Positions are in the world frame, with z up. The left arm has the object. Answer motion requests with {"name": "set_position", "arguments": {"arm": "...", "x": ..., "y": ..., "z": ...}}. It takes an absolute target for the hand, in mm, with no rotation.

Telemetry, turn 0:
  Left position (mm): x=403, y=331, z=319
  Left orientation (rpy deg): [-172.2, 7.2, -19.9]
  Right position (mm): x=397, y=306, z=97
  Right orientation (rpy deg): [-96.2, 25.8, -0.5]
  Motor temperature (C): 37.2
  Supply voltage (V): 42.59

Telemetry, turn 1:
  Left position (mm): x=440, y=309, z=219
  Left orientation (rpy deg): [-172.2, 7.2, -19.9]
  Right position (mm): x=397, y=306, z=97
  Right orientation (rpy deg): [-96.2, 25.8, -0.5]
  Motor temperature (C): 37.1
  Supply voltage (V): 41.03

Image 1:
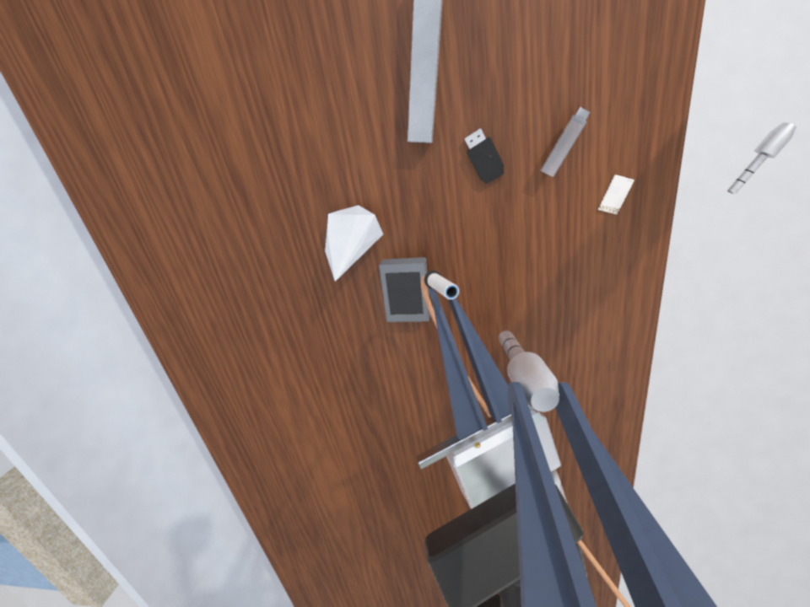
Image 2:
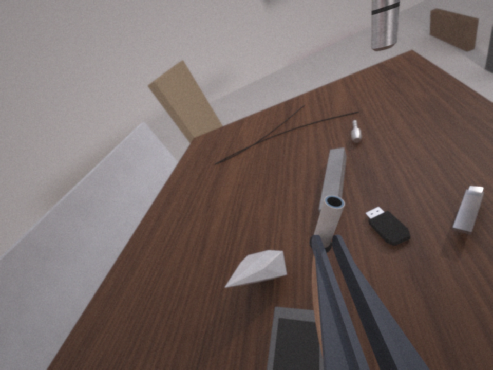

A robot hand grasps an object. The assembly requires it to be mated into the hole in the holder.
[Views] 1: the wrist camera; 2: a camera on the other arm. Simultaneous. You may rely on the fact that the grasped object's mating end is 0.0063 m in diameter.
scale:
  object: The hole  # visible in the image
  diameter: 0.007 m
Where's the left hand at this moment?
x=440, y=309, z=219

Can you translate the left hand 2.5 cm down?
{"name": "set_position", "arguments": {"arm": "left", "x": 440, "y": 309, "z": 194}}
